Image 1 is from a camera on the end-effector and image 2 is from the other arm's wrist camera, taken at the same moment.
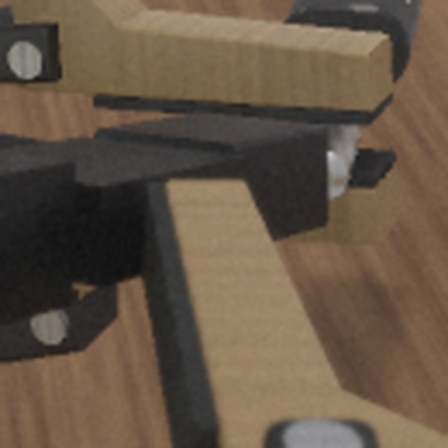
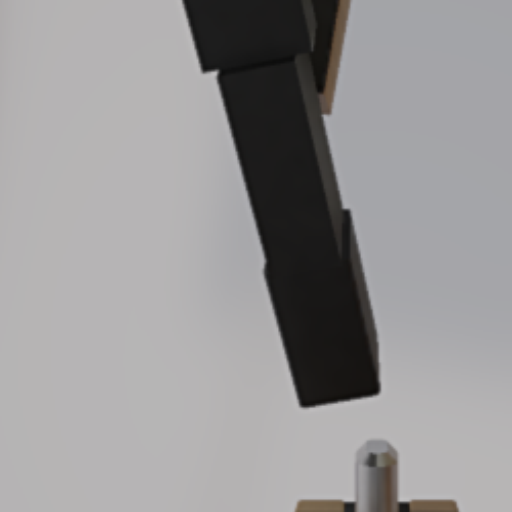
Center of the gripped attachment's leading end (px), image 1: [260, 167]
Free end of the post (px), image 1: [295, 178]
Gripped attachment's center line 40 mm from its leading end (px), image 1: [20, 220]
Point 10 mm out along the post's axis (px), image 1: [283, 210]
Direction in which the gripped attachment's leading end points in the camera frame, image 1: [0.64, 0.01, 0.77]
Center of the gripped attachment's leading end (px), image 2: [340, 371]
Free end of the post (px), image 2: [376, 445]
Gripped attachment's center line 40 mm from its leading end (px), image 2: [265, 60]
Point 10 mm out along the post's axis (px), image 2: [376, 370]
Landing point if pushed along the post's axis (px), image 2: [341, 449]
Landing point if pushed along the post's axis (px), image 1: [274, 137]

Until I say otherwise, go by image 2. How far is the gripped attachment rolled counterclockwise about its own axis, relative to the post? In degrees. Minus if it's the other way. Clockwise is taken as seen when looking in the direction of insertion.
-1

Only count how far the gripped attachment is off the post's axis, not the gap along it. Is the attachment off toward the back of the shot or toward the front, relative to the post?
Toward the front

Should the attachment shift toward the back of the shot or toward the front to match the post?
Toward the back

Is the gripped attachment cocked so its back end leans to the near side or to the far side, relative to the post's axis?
Near side

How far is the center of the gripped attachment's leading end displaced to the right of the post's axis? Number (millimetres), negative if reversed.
-4.6

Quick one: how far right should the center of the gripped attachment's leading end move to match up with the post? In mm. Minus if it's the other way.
+4.6

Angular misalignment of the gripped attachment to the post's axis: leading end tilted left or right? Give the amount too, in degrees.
Right, 11°

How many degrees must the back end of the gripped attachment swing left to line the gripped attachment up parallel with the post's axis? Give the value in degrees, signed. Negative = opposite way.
-11
